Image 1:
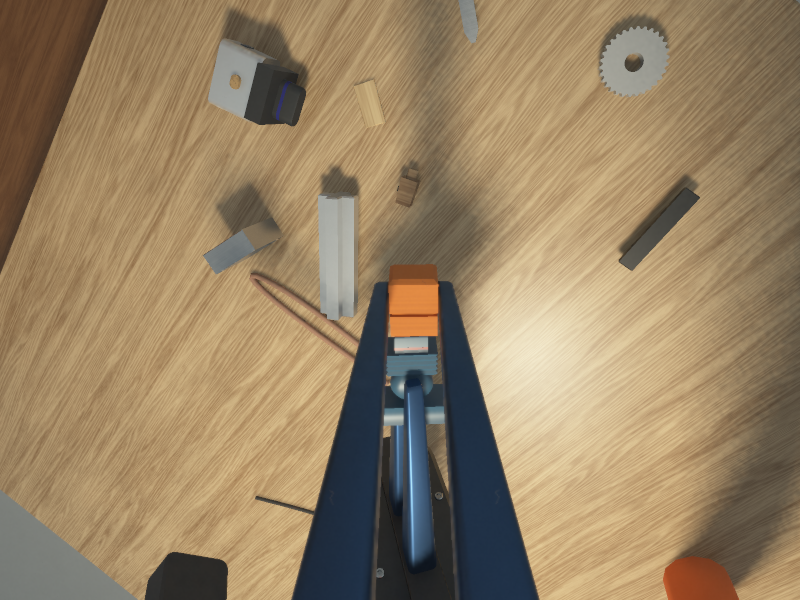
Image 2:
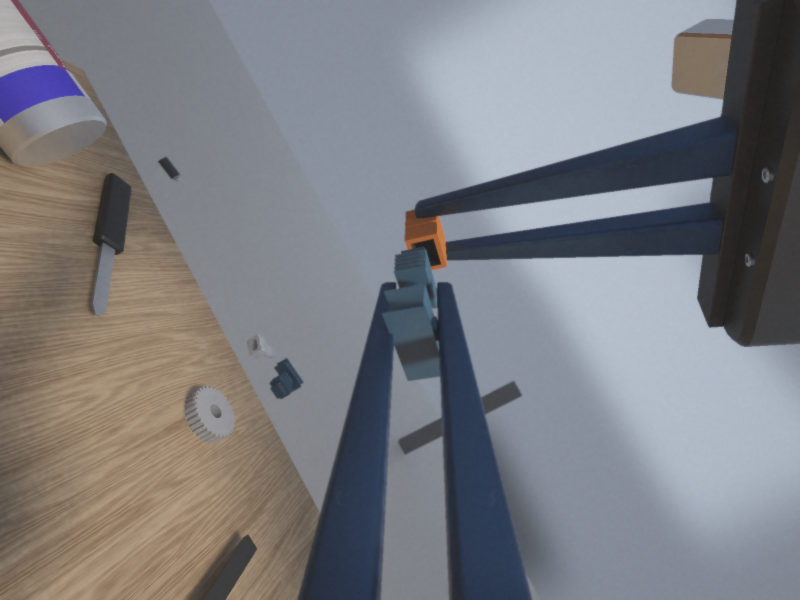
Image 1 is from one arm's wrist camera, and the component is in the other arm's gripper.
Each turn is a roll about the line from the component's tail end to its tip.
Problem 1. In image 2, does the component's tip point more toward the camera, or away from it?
Away

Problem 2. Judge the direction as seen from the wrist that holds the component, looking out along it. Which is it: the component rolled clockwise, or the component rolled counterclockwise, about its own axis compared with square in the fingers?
Counterclockwise

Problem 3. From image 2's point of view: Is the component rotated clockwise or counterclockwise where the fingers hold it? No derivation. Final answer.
Counterclockwise

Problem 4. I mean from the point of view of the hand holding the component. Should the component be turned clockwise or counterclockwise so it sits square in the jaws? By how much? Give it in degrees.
Clockwise, 13°
